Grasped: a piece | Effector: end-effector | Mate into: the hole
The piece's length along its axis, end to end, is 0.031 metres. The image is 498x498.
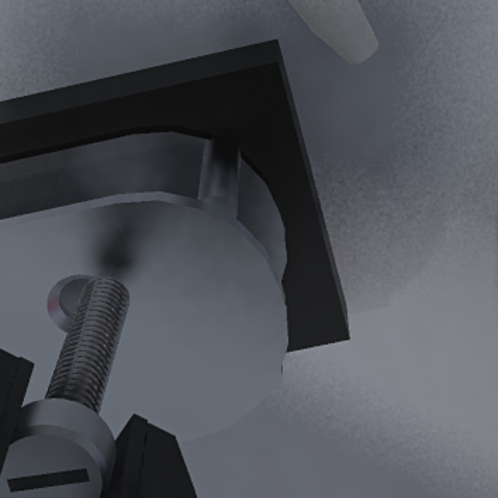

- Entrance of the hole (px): [82, 305]
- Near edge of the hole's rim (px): [88, 284]
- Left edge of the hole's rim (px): [57, 300]
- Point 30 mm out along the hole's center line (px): [35, 481]
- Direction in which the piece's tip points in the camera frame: [0.04, -0.28, 0.96]
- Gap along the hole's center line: 4 mm
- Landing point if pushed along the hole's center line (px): [110, 279]
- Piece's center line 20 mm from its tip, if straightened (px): [79, 407]
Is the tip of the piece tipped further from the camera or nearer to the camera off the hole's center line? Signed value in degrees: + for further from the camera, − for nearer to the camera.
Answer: +0.6
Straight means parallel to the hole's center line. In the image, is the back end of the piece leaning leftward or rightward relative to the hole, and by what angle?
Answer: Leftward, 2.4°
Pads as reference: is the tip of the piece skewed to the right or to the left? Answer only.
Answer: Right
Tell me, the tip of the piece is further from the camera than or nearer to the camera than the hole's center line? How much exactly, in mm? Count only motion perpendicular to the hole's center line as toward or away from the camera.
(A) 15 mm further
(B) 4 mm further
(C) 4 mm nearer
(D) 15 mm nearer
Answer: C
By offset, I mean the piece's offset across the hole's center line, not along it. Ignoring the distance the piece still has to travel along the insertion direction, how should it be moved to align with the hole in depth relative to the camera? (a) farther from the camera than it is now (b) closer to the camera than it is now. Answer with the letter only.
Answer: a
